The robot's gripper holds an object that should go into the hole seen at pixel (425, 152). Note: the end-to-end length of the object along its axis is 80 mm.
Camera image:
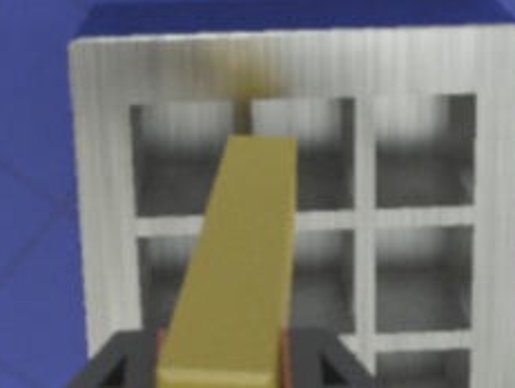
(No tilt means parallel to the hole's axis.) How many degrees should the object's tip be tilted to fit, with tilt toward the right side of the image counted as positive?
-4°
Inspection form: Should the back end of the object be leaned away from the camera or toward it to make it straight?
The back end should be leaned 7° away from the camera.
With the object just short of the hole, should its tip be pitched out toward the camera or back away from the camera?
Out toward the camera
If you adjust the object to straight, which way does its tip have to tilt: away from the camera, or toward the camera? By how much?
Toward the camera, 7 degrees
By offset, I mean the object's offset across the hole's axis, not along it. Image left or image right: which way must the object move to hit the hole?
Image right
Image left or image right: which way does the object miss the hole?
Image left
